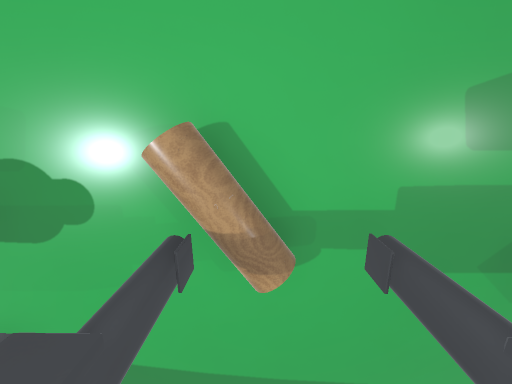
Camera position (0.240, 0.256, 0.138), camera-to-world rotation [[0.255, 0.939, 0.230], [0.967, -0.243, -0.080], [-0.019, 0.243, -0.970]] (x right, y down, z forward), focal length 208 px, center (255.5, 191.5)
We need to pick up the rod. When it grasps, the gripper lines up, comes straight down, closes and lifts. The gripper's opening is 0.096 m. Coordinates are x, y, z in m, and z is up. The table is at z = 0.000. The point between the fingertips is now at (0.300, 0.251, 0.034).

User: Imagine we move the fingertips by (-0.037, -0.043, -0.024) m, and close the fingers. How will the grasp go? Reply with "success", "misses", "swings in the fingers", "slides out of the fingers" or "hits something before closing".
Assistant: success

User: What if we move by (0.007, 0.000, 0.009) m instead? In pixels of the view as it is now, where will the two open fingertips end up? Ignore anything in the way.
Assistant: (191, 271) and (376, 272)

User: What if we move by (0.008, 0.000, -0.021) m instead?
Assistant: (206, 245) and (351, 245)
